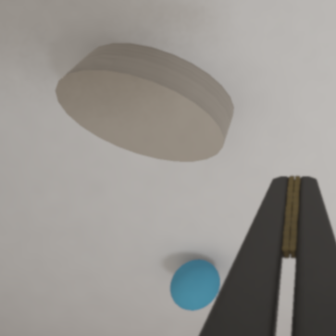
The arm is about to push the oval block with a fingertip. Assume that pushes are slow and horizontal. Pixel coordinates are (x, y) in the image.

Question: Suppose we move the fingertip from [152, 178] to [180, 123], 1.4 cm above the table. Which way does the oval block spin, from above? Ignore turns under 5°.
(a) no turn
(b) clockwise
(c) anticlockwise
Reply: c

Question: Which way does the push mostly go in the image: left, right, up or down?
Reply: up
